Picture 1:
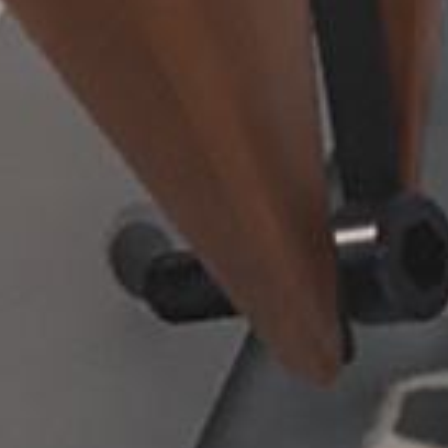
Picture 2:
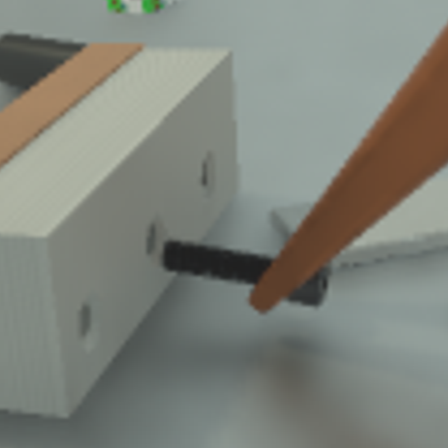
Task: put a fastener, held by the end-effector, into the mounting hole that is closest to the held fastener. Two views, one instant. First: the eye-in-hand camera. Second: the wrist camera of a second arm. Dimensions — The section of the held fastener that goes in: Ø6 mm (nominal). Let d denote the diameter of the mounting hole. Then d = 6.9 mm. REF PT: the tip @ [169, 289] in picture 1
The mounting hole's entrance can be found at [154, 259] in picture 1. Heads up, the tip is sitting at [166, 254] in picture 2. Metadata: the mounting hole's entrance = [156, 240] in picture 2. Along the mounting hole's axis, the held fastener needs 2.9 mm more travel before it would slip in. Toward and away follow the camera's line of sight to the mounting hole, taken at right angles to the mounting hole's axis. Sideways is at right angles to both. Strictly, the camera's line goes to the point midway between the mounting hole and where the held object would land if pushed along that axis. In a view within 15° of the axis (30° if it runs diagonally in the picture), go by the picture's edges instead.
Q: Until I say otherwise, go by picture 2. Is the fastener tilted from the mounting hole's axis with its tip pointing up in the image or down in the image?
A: Up
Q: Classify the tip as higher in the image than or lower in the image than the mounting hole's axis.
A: Lower
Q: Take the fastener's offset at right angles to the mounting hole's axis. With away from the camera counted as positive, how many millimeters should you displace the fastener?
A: 2.1 mm
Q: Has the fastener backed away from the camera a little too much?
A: No
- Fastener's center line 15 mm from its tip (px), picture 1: [291, 273]
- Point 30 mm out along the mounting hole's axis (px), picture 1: [383, 191]
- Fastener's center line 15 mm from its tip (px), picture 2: [246, 268]
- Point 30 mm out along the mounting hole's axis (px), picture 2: [318, 252]
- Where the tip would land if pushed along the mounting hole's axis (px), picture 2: [151, 252]
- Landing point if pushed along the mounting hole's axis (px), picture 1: [151, 294]
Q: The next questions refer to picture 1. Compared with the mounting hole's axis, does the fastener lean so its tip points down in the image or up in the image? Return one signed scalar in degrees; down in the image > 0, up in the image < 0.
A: -5
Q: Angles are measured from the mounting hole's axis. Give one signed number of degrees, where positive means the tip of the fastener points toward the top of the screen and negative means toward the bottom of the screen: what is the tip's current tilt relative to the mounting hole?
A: 5
